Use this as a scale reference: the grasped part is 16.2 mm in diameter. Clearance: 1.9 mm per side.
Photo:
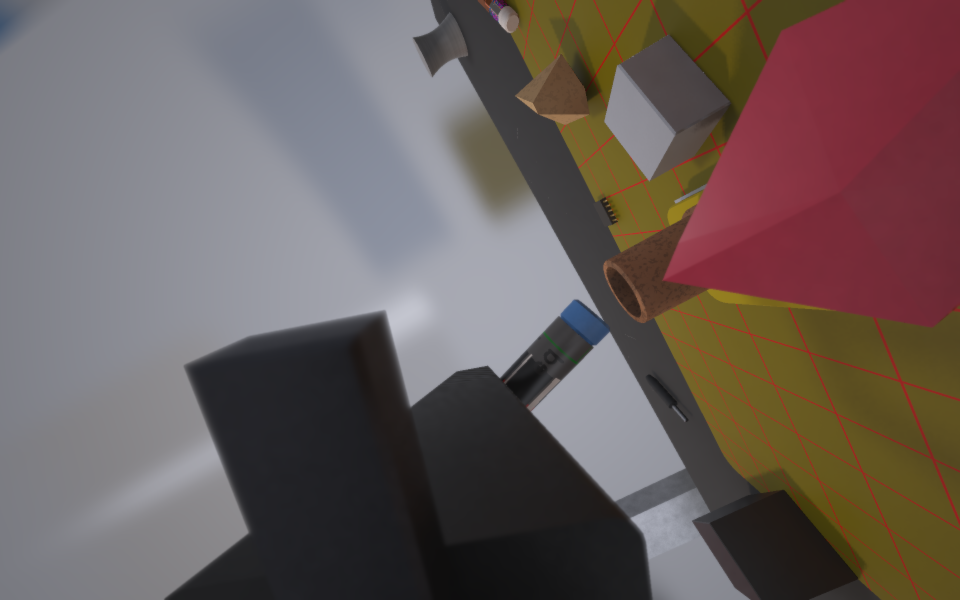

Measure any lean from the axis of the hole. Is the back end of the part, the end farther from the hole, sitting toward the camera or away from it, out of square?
Away from it
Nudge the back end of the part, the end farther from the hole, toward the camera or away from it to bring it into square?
Toward the camera
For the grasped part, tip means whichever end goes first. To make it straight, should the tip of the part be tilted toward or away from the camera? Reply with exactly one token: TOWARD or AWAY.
AWAY
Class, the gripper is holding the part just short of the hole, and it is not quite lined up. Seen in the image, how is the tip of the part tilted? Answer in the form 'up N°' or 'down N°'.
up 18°
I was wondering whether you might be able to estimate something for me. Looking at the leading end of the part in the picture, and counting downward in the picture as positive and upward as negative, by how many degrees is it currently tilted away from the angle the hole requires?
-18°
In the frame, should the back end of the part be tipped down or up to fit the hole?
up
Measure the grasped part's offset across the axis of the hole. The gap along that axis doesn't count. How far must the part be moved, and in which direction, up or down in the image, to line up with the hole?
1.6 mm up
